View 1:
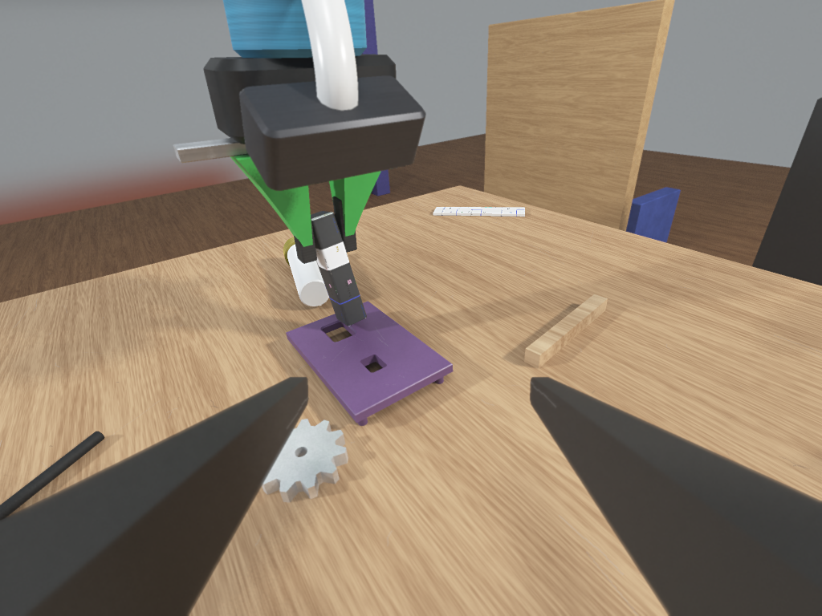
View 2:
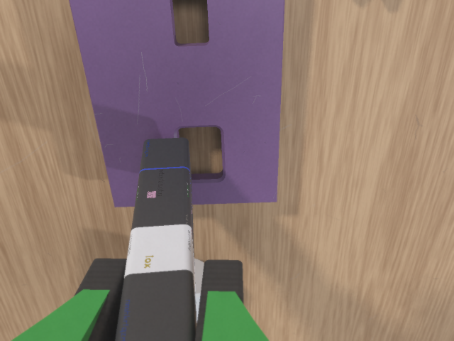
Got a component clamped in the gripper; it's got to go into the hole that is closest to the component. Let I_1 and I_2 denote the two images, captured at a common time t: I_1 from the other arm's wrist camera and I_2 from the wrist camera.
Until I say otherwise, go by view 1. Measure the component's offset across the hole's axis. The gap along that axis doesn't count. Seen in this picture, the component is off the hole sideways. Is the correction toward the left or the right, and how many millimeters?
Toward the left, 9.6 mm
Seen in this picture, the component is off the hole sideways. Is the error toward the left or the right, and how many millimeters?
Toward the right, 9.6 mm
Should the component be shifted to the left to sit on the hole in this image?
Yes
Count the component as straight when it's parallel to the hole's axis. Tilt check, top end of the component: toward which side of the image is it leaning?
Left
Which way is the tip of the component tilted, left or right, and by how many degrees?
Right, 9 degrees
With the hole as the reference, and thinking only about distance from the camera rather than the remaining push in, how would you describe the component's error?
Further from the camera than the target
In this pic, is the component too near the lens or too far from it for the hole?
Too far
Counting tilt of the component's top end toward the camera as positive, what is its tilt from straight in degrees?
-8°
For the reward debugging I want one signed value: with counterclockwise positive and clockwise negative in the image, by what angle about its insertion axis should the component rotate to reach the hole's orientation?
2°
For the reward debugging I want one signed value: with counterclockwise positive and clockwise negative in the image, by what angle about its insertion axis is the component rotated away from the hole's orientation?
-2°
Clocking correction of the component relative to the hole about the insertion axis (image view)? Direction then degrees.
CCW 2 deg
